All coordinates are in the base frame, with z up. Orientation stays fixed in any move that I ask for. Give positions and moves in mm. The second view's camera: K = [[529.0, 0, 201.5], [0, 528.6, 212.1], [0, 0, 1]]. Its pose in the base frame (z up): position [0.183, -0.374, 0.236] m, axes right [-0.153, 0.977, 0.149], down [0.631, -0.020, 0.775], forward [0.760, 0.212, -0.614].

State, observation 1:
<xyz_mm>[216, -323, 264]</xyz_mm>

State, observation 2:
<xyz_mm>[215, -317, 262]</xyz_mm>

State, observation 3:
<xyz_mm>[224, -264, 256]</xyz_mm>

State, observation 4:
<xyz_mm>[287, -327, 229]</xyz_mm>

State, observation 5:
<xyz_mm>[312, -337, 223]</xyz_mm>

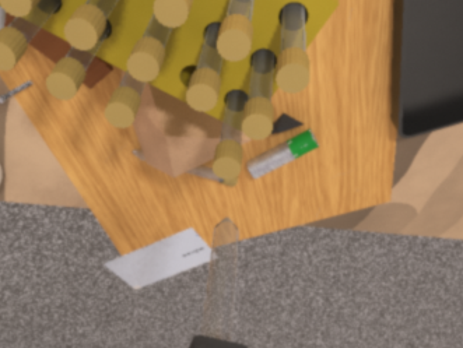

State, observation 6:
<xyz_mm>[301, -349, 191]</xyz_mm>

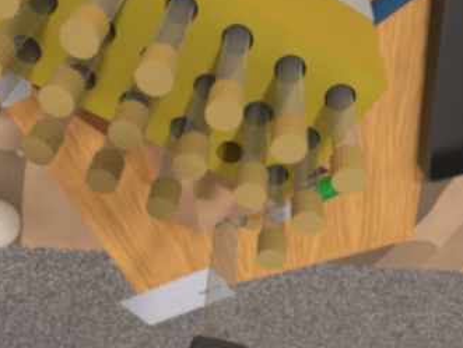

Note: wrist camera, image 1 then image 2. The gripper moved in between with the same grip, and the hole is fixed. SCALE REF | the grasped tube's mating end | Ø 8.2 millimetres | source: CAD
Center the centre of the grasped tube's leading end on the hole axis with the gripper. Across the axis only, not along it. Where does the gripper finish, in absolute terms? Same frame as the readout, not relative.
[300, -351, 190]
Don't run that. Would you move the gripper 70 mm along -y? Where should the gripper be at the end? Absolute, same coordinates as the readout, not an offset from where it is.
[301, -419, 191]
